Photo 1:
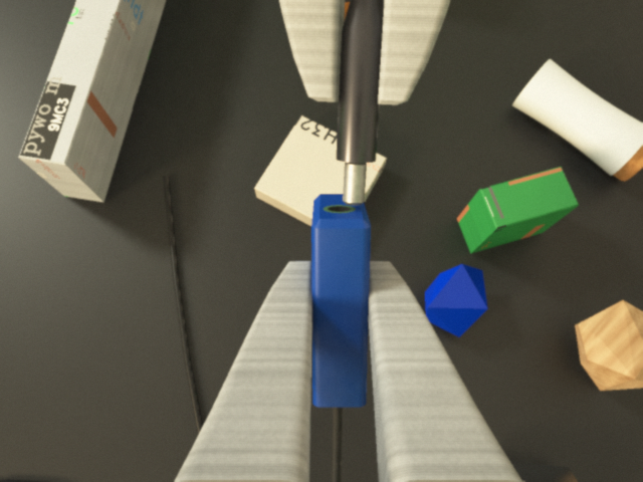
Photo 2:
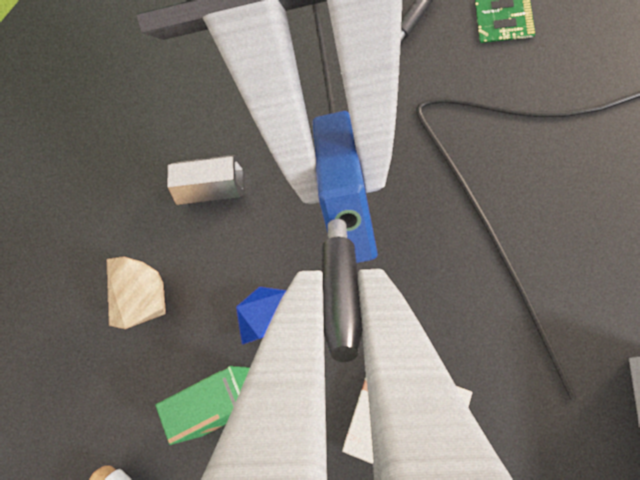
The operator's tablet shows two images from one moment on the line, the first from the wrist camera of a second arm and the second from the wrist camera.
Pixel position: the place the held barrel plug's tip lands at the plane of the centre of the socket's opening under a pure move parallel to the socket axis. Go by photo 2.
[336, 221]
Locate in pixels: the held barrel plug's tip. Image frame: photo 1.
[353, 203]
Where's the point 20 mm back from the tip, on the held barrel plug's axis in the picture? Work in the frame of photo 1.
[358, 122]
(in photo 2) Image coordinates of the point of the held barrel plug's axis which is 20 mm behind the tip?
[339, 271]
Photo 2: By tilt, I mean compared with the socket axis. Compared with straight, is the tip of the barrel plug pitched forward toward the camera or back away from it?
The tip is pitched forward toward the camera.
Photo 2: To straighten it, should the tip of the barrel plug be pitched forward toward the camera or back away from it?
The tip should be pitched back away from the camera.
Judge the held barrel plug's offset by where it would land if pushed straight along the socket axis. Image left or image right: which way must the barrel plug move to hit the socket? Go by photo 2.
Image right
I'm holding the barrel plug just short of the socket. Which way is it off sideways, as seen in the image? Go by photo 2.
Left.
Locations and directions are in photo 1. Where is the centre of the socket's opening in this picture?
[339, 209]
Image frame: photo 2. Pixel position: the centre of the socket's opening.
[347, 220]
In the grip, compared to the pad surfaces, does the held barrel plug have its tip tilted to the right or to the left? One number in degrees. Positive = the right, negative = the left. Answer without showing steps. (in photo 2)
0
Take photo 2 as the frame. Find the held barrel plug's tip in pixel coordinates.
[336, 224]
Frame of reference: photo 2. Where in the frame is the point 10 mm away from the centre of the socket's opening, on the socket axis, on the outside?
[350, 241]
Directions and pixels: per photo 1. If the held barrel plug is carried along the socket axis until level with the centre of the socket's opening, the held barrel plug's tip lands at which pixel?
[353, 209]
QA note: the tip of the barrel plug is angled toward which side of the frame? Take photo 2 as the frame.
Right
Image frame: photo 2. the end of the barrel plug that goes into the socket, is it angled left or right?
right
